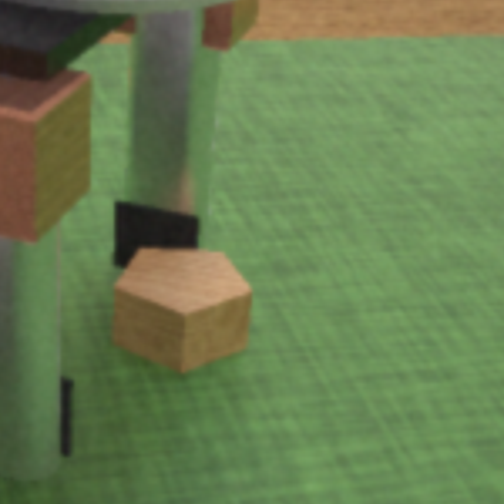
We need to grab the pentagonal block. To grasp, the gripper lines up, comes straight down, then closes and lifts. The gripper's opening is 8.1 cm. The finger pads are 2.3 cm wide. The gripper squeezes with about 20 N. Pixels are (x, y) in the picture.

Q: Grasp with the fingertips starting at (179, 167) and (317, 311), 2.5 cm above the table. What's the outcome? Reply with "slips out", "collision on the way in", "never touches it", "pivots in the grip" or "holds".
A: never touches it
